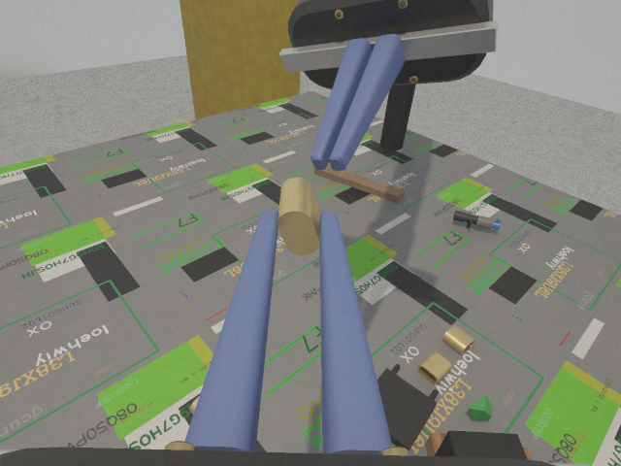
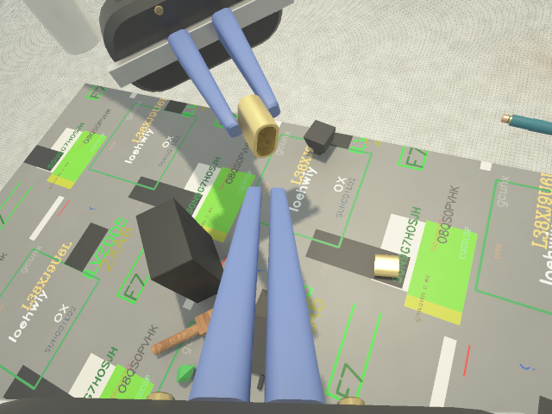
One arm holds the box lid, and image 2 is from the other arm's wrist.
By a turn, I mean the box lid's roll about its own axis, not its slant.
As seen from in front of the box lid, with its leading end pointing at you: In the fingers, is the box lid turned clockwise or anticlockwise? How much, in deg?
18.9 degrees clockwise

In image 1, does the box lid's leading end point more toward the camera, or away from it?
away

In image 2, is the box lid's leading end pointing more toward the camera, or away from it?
toward
